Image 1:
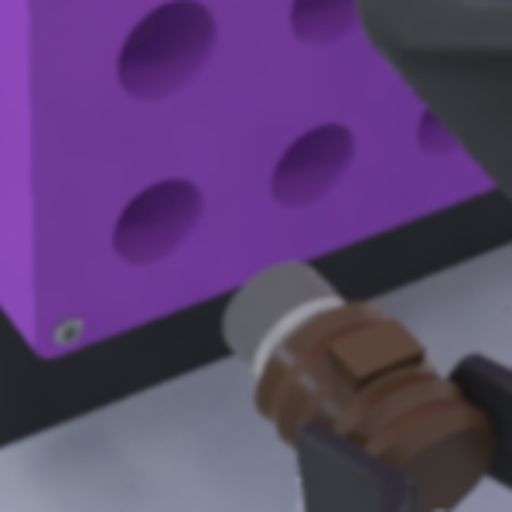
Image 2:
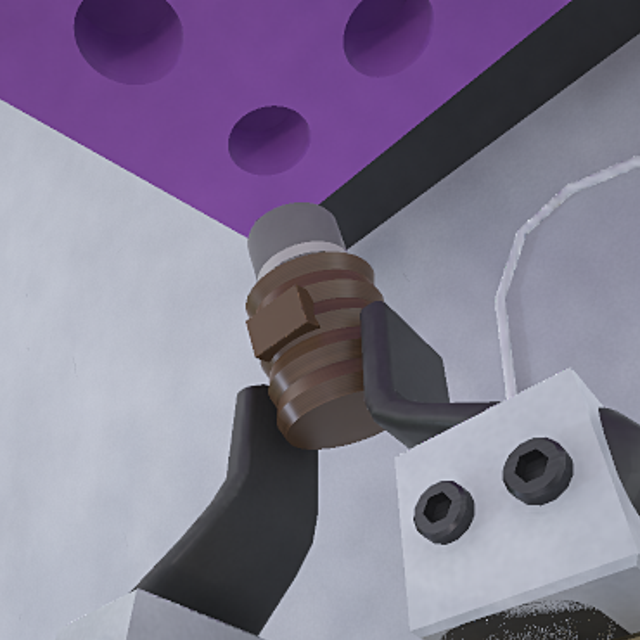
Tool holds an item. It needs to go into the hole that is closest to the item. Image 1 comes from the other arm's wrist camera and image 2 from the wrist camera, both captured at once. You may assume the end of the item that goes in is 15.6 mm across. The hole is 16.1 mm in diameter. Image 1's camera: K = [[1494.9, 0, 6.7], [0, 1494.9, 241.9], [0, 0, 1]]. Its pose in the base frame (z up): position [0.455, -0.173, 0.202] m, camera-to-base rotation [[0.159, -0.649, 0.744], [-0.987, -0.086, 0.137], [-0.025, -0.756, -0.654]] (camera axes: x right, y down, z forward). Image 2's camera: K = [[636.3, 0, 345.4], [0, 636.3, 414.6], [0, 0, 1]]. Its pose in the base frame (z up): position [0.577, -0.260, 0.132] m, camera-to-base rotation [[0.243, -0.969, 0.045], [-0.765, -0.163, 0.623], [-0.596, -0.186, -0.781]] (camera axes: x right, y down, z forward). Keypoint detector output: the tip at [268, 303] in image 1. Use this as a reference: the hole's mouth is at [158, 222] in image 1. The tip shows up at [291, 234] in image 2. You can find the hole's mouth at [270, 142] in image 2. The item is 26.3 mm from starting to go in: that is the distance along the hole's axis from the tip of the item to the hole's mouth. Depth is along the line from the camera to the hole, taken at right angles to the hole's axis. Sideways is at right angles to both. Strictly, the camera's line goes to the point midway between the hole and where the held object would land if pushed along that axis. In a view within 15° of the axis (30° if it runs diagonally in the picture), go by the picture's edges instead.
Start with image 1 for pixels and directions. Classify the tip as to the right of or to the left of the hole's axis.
right
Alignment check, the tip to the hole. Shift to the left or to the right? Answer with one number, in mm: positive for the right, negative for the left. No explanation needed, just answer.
-3.6
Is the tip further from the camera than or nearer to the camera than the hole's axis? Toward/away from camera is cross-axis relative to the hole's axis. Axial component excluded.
nearer
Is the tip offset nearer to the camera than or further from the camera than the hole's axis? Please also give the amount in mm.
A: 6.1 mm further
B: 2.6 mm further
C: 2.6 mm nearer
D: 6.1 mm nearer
C
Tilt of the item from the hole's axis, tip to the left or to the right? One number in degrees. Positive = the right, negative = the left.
1.3
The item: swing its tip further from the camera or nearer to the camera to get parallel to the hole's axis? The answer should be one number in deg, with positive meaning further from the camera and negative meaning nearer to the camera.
2.0
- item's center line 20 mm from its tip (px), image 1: [355, 401]
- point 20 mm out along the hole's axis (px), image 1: [231, 301]
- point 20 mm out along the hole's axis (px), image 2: [293, 221]
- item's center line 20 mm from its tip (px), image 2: [323, 333]
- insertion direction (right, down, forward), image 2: [-0.26, -0.88, 0.40]
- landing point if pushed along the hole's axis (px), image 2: [260, 125]
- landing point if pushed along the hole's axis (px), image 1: [168, 198]
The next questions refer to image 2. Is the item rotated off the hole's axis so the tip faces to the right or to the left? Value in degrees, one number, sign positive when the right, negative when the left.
-1.2
